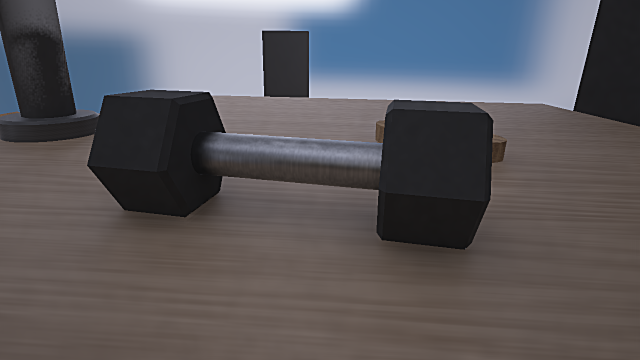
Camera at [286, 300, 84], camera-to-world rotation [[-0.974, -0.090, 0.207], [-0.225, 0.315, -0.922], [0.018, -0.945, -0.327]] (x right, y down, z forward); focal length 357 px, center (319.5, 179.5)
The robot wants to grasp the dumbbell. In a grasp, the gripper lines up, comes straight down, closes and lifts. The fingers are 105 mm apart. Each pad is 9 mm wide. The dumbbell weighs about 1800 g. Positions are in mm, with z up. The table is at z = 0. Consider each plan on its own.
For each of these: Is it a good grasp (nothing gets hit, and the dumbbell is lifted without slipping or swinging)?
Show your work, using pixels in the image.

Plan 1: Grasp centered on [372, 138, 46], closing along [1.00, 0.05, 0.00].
Open fingertips: [131, 130] and [328, 141]
Their height above the table: 46 mm
Way in: a finger hits the dumbbell at [122, 96].
Answer: No

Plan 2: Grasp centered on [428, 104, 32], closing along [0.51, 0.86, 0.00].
Open fingertips: [75, 154] and [240, 129]
Their height above the table: 32 mm
Way in: clear.
The fingers overlap it by 31 mm from their tips.
They meet a corner or a slope.
That's too steep for friction to hold.
Answer: No
